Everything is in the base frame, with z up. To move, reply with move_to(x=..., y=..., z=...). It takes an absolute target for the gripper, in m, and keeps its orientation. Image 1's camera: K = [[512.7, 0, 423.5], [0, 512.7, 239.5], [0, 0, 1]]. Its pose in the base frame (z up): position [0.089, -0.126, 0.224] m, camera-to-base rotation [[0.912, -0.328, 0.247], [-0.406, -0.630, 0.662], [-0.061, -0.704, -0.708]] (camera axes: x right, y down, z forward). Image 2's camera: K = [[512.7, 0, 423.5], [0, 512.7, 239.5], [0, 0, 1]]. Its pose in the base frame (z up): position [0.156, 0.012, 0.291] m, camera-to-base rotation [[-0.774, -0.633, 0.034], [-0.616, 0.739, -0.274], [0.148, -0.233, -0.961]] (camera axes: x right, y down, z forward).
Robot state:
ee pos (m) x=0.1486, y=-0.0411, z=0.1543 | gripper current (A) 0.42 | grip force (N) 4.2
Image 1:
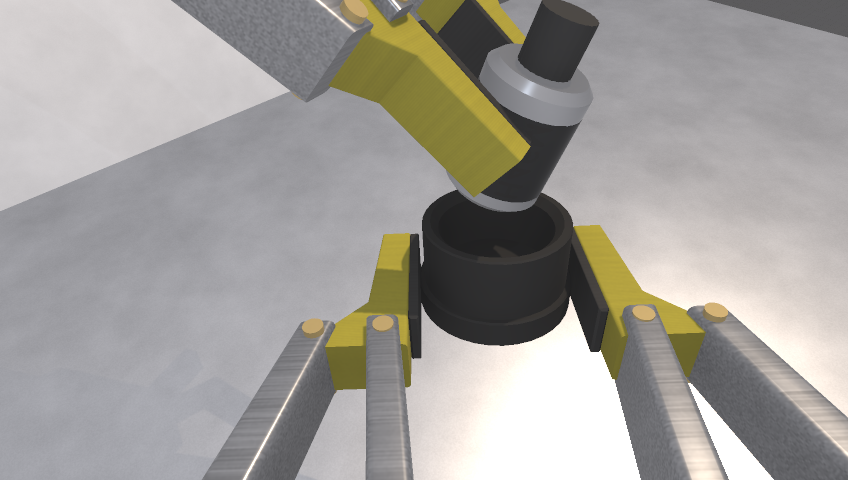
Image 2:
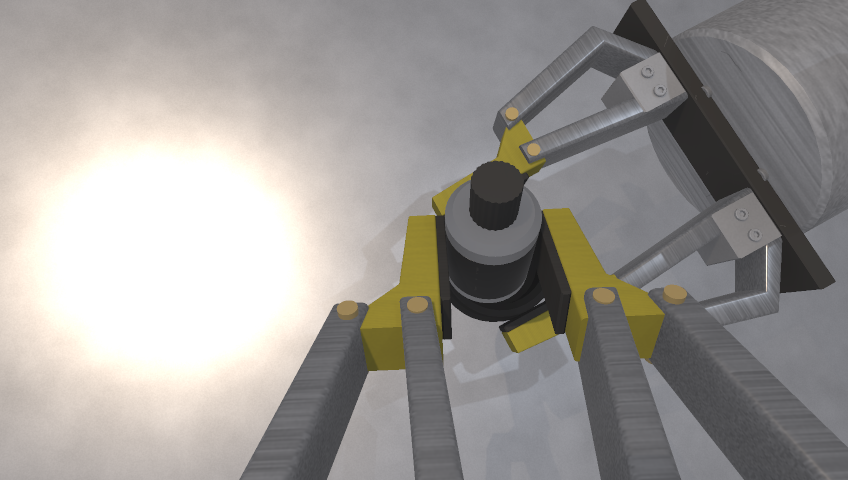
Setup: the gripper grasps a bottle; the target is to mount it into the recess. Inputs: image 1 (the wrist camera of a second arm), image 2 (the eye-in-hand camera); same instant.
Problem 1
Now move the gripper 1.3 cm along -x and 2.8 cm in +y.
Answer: move_to(x=0.1356, y=-0.0131, z=0.1543)
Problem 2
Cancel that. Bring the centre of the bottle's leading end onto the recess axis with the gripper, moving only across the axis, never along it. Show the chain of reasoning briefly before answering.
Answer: Now at x=0.1486, y=-0.0411, z=0.1543
Move by x=-0.0013, y=-0.0063, z=0.0012
x: 0.1486 - 0.0013 = 0.1473
y: -0.0411 - 0.0063 = -0.0474
z: 0.1543 + 0.0012 = 0.1555
Answer: move_to(x=0.1473, y=-0.0474, z=0.1555)
